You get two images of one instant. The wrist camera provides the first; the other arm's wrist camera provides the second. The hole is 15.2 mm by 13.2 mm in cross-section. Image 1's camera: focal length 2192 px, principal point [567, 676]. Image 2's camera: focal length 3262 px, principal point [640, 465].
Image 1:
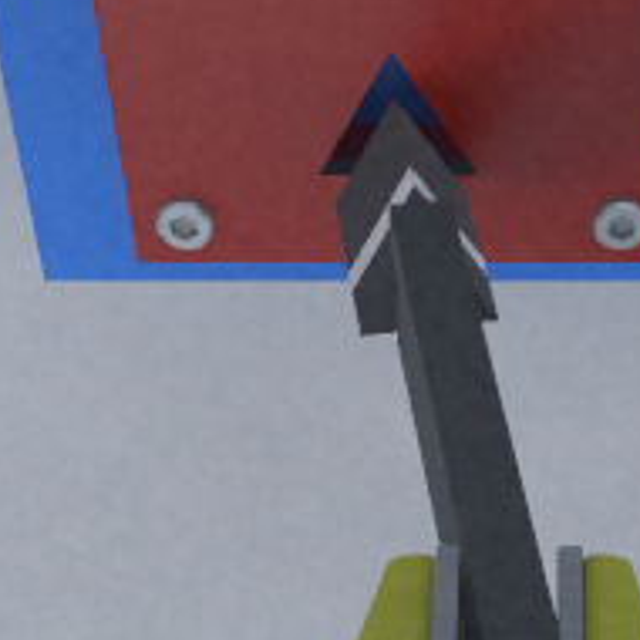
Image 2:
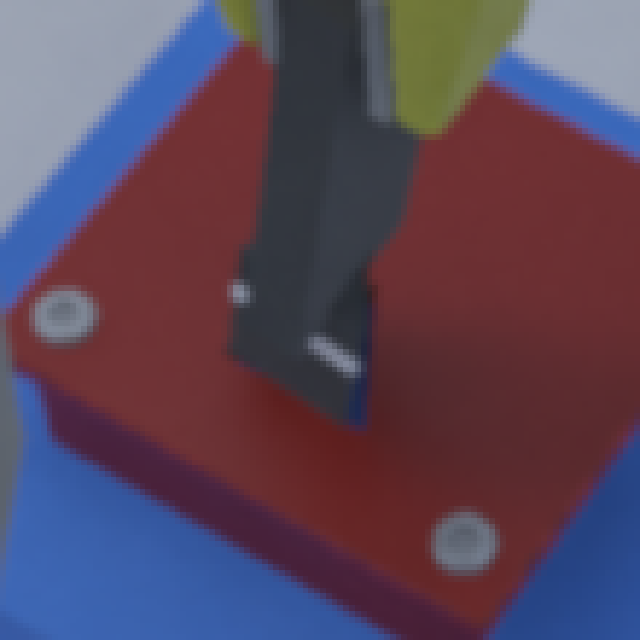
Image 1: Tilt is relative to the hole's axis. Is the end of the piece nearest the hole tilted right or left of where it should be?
left
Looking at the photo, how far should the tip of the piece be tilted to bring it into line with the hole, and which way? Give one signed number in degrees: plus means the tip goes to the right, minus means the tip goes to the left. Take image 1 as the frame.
11°
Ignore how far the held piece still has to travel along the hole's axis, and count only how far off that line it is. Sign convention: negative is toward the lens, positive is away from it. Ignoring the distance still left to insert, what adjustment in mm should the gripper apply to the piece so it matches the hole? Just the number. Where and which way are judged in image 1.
-1.8
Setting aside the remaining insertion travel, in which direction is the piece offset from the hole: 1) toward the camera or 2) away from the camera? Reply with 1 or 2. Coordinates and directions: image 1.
2
